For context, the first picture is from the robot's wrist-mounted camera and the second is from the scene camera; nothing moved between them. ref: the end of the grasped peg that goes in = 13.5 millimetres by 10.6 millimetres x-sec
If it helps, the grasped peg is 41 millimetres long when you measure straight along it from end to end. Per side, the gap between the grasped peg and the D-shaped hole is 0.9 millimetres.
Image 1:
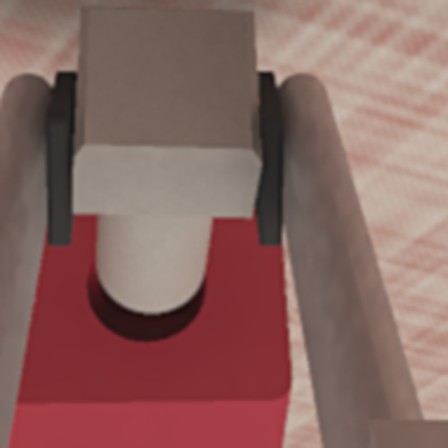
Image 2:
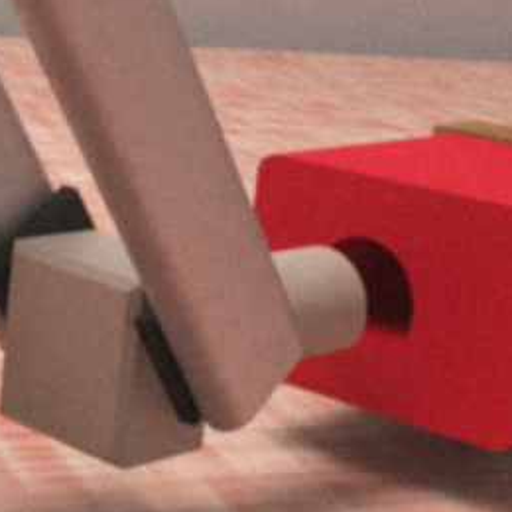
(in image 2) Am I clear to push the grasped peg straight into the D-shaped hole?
Not yet. Swing the grasped peg's tail end 2 degrees toward the viewer, pivoting on its tip. Then push it straight in.
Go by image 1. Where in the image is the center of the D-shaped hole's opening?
(146, 285)
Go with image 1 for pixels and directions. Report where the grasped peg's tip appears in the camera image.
(150, 262)
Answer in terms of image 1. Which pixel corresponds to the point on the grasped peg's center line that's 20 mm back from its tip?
(158, 181)
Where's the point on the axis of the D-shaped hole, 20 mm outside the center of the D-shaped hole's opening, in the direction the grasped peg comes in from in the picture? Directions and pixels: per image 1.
(145, 207)
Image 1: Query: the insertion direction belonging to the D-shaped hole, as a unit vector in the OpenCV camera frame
[0.00, 0.66, 0.75]
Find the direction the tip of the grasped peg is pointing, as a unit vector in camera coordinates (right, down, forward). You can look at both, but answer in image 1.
[-0.05, 0.65, 0.76]
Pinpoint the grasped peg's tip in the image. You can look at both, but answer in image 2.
(322, 302)
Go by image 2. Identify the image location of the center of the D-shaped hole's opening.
(360, 299)
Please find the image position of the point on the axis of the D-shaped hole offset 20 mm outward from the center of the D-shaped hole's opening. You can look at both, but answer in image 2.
(258, 323)
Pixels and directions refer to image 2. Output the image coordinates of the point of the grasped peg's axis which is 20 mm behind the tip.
(207, 324)
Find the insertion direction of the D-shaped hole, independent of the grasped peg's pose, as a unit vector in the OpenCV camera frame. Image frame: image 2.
[0.59, -0.03, 0.80]
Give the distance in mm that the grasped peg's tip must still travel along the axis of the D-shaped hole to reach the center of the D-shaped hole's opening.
7 mm
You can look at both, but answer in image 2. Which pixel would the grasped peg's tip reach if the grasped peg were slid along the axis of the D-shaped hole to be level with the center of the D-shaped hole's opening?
(357, 294)
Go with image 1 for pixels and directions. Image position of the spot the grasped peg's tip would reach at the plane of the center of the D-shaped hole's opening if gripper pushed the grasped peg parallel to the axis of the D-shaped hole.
(151, 288)
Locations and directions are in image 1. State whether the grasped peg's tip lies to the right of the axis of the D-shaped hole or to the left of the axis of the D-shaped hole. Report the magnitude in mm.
1 mm right
